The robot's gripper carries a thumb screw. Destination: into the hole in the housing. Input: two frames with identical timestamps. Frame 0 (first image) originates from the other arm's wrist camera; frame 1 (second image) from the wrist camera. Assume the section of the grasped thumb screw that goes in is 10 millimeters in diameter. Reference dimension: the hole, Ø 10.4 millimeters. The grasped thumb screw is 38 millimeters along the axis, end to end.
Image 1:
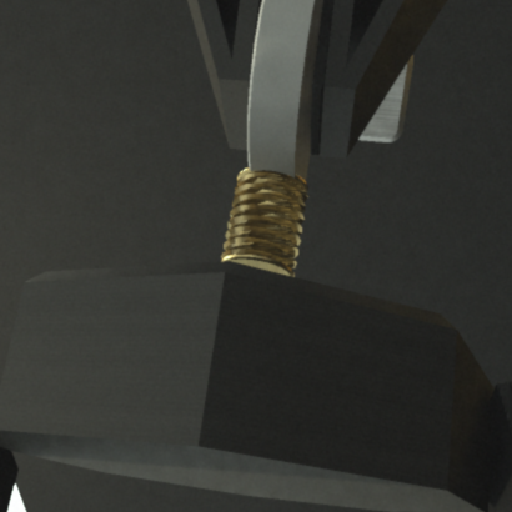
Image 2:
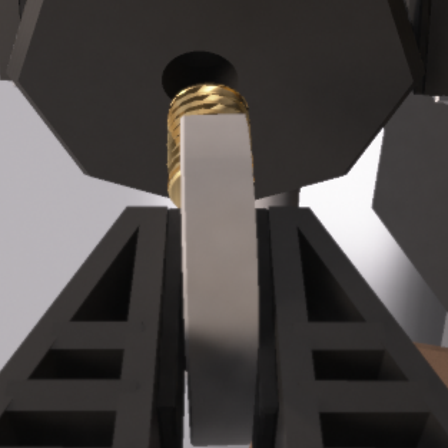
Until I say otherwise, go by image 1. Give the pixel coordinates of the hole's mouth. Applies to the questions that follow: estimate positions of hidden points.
(232, 342)

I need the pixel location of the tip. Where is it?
(256, 272)

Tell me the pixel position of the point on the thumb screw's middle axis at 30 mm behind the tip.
(293, 73)

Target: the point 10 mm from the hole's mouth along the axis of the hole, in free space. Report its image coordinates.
(243, 265)

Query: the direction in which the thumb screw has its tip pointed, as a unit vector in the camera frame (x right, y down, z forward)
[-0.18, 0.95, -0.25]

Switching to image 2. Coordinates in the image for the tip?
(208, 111)

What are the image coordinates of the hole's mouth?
(200, 81)

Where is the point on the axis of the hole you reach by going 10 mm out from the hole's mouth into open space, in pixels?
(198, 133)

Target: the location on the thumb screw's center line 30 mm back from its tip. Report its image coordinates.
(217, 324)

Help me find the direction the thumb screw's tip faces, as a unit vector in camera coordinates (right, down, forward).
[-0.03, -0.72, 0.69]

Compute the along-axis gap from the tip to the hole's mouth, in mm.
11.0 mm

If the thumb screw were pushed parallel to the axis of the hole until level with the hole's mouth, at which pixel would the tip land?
(208, 54)

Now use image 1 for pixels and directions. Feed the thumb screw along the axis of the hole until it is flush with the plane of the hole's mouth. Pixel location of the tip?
(245, 353)

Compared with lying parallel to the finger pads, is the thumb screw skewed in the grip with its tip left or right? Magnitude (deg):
left, 2 degrees

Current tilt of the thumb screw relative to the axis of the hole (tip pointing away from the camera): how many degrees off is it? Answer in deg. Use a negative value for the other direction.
1

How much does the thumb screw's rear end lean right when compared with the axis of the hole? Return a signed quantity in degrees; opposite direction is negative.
2

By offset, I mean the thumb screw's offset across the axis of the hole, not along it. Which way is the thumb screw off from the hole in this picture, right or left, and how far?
Right, 1.7 mm

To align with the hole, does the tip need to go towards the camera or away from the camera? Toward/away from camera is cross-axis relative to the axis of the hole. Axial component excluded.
towards
